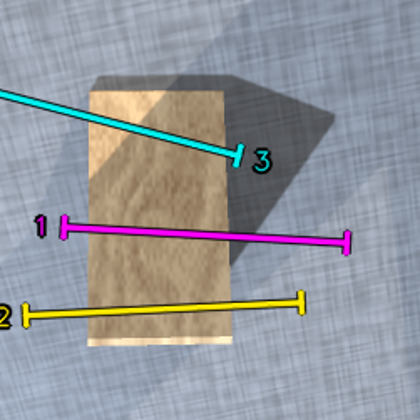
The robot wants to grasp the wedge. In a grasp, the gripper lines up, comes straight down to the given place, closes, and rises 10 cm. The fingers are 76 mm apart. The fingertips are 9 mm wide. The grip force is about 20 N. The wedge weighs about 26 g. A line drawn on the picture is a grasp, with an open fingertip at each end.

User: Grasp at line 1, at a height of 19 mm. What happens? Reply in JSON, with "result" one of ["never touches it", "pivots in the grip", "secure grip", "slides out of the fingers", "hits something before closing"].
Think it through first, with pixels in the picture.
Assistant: Open fingertips: (64, 227) and (346, 242)
Way in: clear.
The fingers overlap it by 8 mm from their tips.
Width at the pads: 36 mm
Once gripped, the pads press on it head-on.
Weight: about 26 g
Center of mass: (158, 235), 3 mm horizontally from the middle of where it's gripped
The pads can hold that.
Answer: {"result": "secure grip"}
